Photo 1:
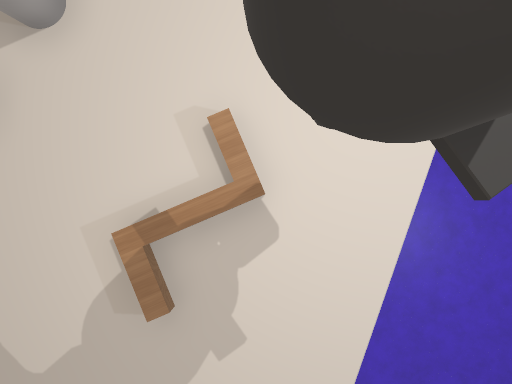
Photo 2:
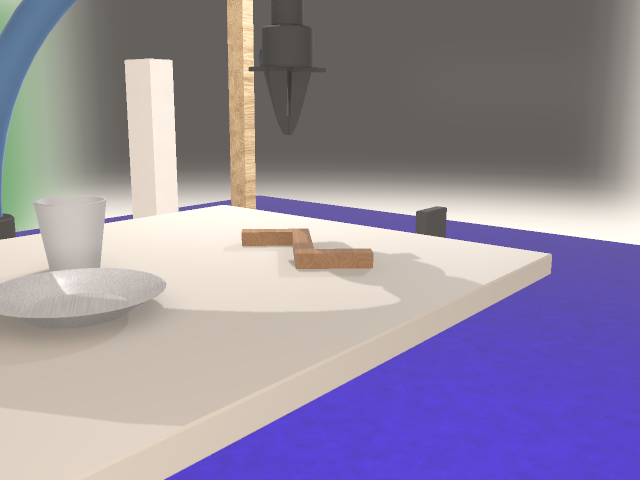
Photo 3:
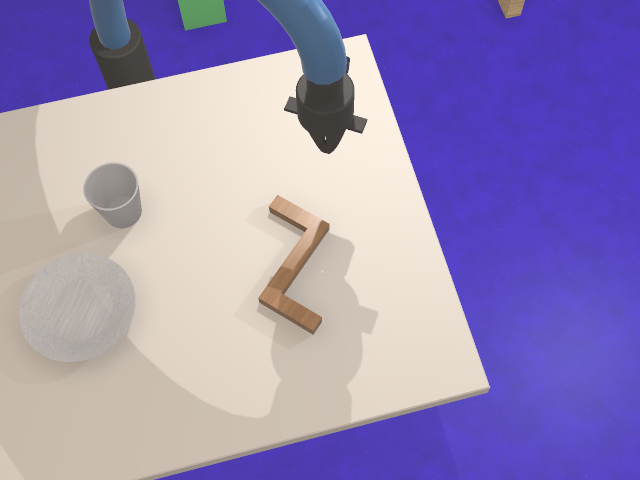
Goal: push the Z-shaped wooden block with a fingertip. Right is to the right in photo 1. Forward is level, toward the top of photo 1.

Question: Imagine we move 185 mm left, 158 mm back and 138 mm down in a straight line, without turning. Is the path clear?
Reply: Yes
